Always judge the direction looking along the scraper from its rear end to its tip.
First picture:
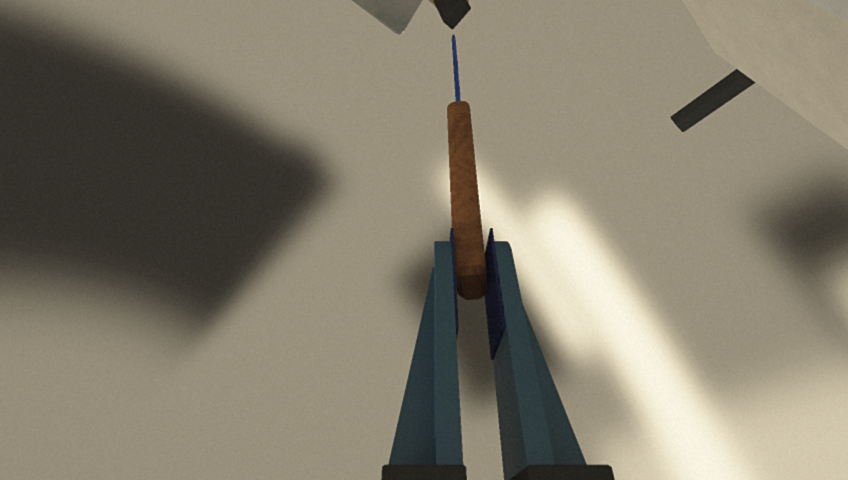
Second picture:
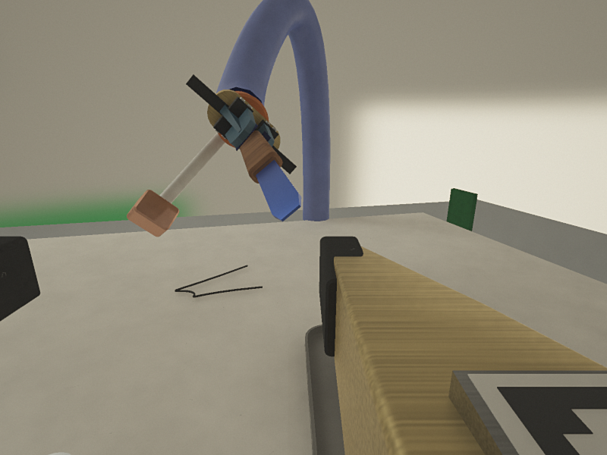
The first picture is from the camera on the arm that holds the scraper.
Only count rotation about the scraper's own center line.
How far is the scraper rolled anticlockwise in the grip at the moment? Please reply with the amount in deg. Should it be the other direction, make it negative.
+9
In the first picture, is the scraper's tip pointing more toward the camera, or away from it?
away
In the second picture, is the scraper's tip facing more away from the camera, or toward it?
toward
